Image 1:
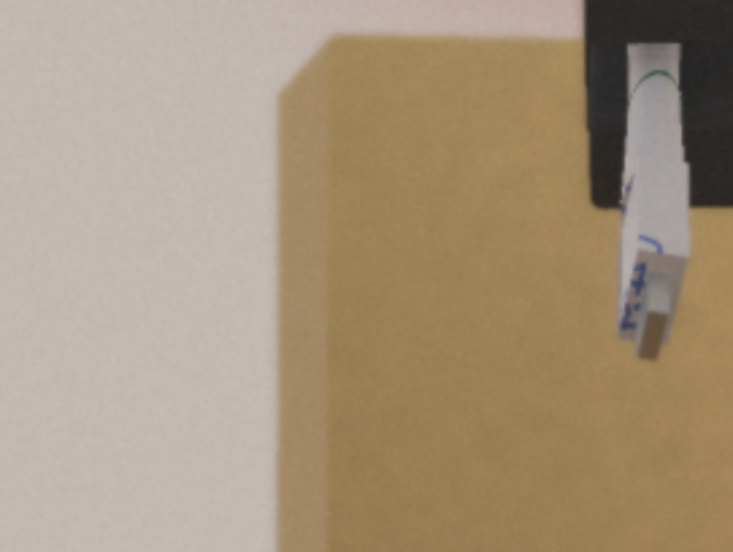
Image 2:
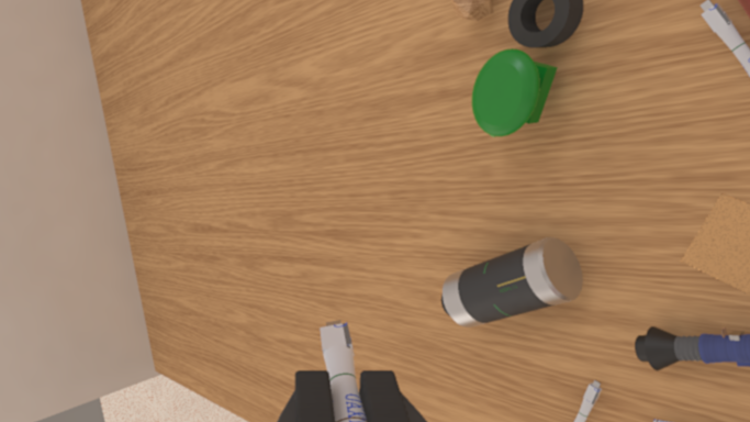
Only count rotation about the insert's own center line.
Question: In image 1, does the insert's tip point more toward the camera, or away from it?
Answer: Toward
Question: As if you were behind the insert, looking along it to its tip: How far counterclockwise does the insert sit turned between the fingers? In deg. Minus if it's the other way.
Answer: 12
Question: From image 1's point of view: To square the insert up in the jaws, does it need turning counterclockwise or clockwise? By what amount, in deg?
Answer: 12° counterclockwise
